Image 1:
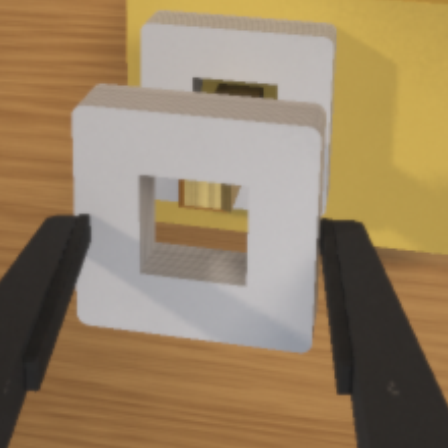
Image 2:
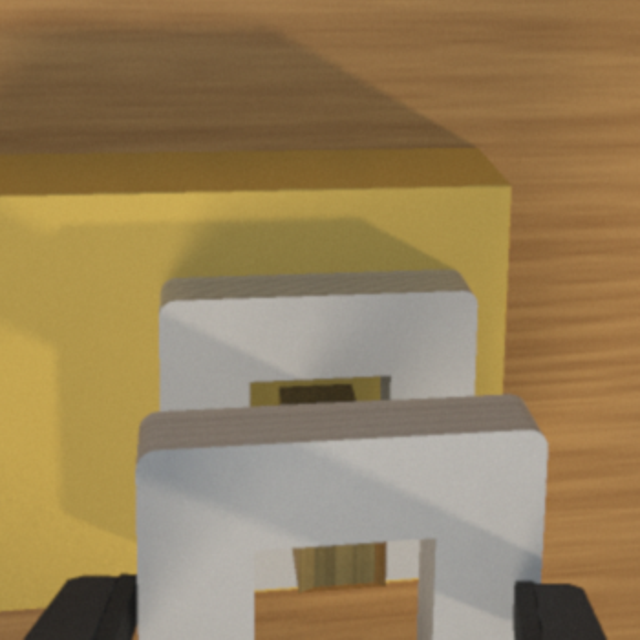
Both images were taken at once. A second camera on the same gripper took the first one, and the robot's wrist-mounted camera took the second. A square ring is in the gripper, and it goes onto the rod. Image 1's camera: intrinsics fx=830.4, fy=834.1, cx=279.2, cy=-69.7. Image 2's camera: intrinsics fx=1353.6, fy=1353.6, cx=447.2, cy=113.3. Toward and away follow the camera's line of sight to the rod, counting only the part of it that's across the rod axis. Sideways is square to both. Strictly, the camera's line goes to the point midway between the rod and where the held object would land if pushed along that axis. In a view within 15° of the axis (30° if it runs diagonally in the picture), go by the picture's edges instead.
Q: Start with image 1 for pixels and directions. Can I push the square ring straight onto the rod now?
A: Yes. It's lined up and straight, so push it straight on.
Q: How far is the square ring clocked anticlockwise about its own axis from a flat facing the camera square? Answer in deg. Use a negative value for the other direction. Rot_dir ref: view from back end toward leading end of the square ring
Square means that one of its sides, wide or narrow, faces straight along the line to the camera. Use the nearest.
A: 20
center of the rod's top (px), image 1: (202, 190)
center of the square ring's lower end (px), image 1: (205, 201)
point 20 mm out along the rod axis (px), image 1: (171, 259)
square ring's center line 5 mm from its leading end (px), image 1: (198, 217)
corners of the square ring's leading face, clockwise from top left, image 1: (92, 81), (327, 103), (316, 317), (96, 289)
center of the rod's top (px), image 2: (344, 557)
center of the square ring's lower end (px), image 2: (335, 577)
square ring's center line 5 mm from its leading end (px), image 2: (340, 604)
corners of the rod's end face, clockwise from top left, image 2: (315, 531), (375, 527), (374, 582), (314, 586)
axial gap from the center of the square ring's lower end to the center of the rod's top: 3.6 mm
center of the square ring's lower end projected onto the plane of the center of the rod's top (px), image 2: (331, 559)
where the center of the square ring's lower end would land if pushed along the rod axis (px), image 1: (210, 190)
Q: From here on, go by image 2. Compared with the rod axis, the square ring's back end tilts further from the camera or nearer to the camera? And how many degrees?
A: 0°
